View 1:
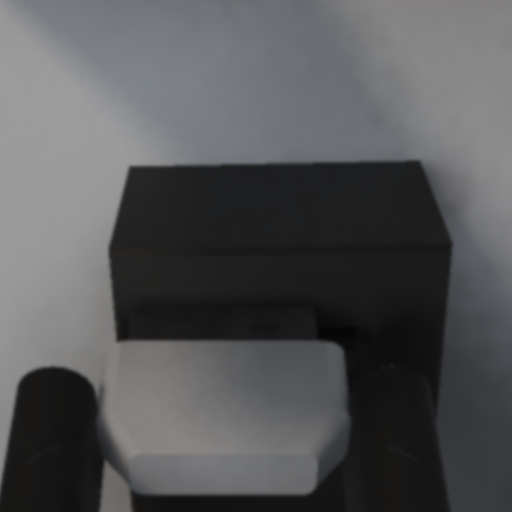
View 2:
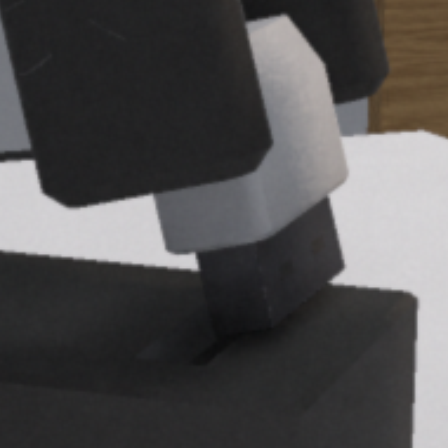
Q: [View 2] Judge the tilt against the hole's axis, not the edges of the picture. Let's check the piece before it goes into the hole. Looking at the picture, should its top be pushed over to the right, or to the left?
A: Right

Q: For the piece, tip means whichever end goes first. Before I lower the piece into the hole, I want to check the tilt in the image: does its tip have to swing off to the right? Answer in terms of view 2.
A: No

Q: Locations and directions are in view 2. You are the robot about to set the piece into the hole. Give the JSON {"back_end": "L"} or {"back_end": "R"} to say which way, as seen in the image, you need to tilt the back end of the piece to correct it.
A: {"back_end": "R"}

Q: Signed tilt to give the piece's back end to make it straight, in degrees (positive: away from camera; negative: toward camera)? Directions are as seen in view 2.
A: -4°

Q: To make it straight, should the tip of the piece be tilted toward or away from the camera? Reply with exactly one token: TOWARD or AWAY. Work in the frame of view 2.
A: AWAY

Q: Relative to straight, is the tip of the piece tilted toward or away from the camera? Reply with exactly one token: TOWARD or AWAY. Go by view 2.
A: TOWARD

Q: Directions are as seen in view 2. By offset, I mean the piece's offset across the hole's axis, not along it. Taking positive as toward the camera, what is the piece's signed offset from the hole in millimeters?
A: -6.8 mm

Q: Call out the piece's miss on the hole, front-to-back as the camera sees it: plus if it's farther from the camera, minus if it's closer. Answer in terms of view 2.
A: +6.8 mm

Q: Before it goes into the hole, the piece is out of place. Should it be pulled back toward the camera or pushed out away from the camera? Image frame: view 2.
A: Pulled back

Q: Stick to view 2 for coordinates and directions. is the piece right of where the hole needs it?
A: yes

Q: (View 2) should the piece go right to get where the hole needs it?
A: no
